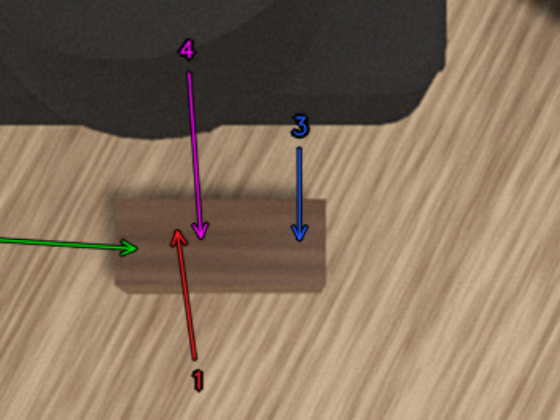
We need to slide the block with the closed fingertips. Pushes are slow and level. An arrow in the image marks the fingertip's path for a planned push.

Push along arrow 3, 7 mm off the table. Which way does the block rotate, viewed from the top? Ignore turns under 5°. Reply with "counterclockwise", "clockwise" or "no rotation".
clockwise
